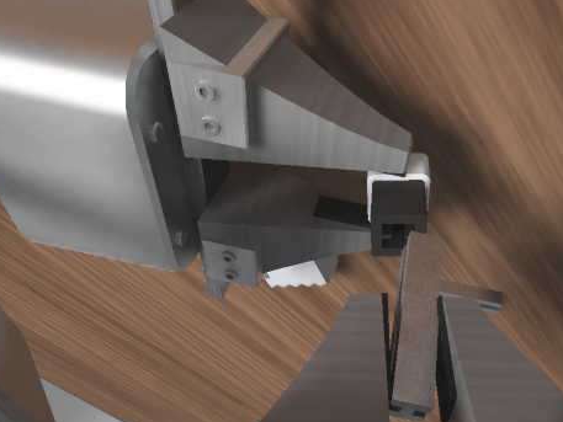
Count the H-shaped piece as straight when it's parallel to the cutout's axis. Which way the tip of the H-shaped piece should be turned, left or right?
It should be turned to the left.
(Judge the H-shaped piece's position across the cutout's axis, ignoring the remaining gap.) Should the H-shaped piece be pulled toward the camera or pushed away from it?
pushed
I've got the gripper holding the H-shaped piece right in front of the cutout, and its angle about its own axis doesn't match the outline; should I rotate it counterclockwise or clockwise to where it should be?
Rotate it 14° counterclockwise.
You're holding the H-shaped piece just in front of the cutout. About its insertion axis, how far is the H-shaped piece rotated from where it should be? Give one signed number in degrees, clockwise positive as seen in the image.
+14°
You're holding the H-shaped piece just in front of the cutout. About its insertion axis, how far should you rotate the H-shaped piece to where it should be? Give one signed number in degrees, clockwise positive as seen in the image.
-14°
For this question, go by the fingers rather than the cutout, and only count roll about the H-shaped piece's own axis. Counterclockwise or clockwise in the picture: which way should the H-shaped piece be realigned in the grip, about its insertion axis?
counterclockwise
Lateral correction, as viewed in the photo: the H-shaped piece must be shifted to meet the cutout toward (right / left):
Left
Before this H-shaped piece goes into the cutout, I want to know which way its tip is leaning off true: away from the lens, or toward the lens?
Toward the lens
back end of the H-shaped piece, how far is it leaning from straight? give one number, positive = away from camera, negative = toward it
+4°
